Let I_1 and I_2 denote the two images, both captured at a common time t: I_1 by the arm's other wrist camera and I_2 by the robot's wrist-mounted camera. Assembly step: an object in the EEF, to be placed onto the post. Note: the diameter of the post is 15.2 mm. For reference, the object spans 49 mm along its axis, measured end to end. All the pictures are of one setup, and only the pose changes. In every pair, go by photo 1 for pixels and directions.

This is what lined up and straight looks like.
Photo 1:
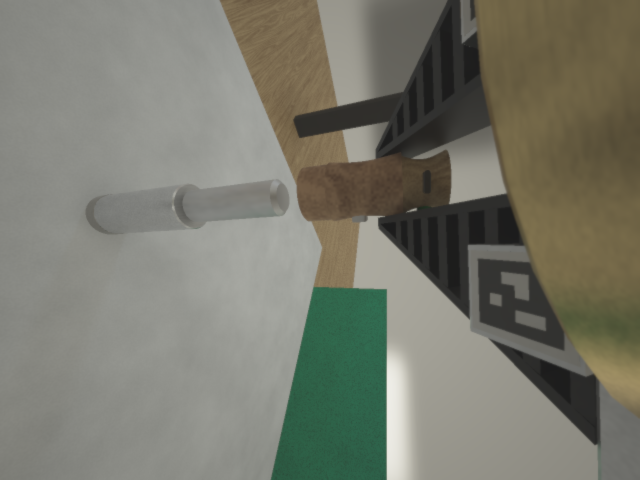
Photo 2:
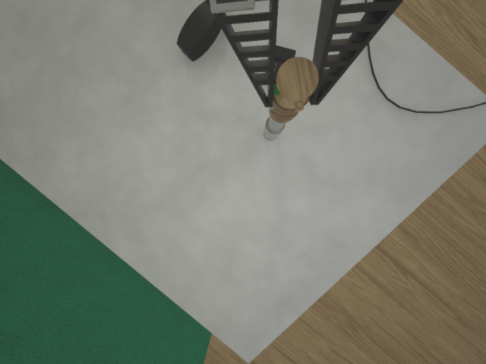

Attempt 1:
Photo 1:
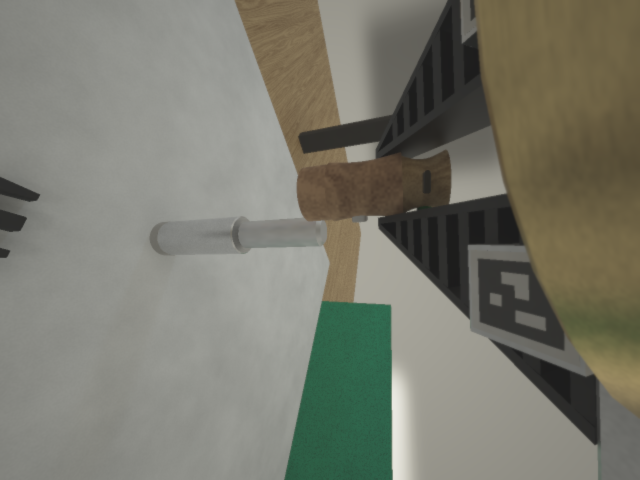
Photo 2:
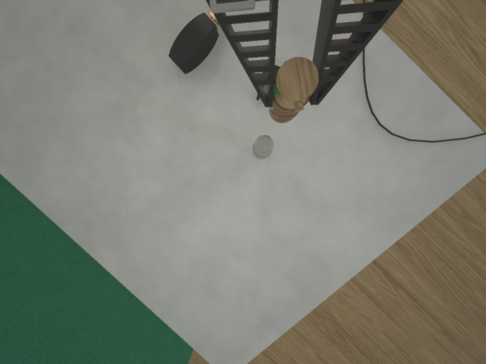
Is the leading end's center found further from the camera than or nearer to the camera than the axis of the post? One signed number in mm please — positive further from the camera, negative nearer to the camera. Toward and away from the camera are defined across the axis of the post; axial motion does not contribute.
-24.1
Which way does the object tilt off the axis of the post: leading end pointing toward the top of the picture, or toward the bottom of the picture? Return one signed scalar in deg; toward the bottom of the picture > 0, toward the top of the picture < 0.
0
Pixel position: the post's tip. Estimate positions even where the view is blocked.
(323, 231)
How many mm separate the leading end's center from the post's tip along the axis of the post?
1.6 mm

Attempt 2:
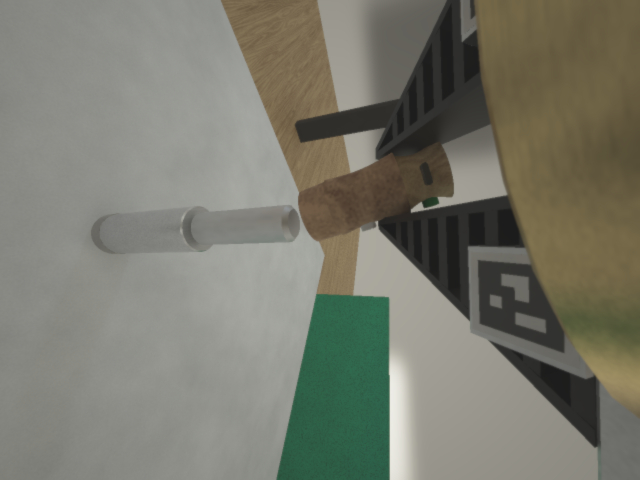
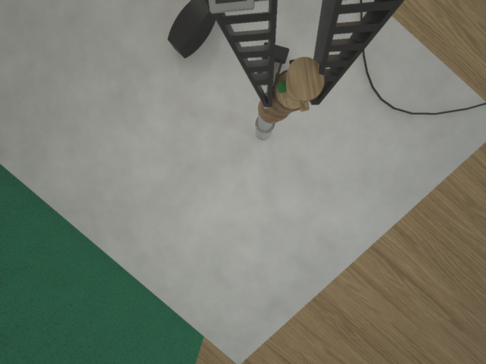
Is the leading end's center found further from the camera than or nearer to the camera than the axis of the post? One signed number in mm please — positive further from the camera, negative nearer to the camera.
1.1
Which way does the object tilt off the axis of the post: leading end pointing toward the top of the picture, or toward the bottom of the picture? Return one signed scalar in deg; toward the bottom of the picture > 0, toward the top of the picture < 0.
15
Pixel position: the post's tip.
(294, 223)
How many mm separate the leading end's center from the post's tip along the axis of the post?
6.7 mm

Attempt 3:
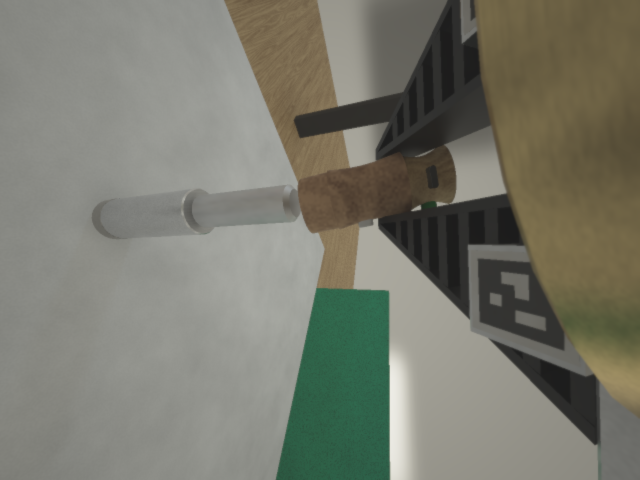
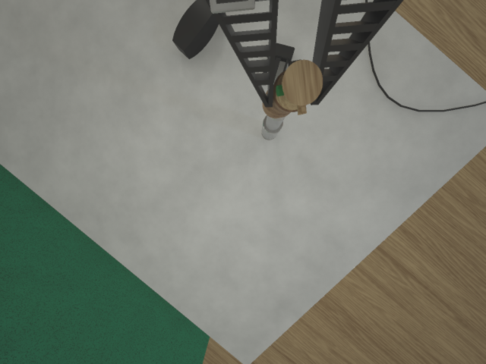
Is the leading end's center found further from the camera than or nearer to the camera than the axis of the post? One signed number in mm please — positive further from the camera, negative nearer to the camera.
-3.5
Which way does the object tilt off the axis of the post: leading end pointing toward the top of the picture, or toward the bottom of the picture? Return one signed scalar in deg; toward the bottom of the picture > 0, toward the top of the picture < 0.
8
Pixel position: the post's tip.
(295, 203)
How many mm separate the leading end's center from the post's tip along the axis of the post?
6.2 mm
